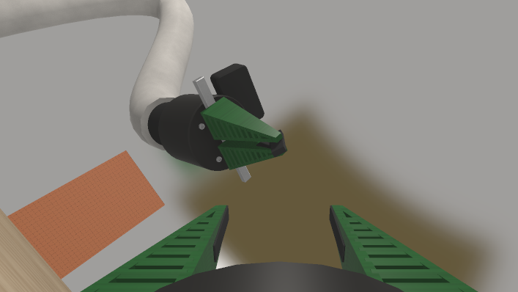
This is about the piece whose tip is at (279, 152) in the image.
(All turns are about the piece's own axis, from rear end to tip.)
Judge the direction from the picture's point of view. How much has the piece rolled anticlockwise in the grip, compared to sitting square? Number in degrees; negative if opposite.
10.4
